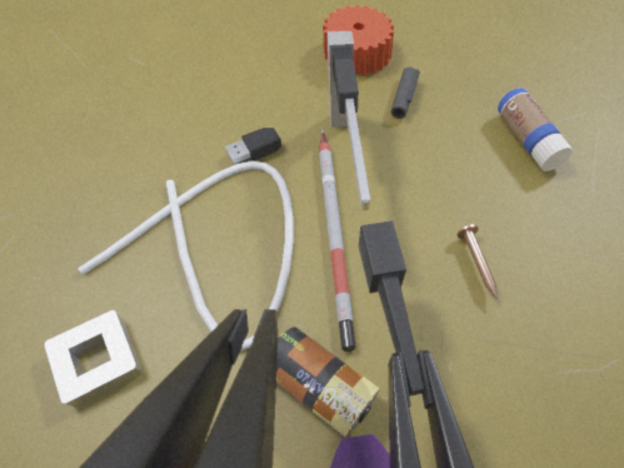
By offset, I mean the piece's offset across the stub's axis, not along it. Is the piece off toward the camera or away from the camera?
away from the camera
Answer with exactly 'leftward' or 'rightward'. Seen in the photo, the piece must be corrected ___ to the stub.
leftward
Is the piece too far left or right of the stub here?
right
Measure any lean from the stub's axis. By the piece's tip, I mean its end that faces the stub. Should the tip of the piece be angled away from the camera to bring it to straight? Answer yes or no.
yes
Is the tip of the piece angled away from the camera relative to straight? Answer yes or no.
no
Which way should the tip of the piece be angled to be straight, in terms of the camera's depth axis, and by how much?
Away from the camera, 2°
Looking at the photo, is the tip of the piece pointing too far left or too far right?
It's pointing too far left.
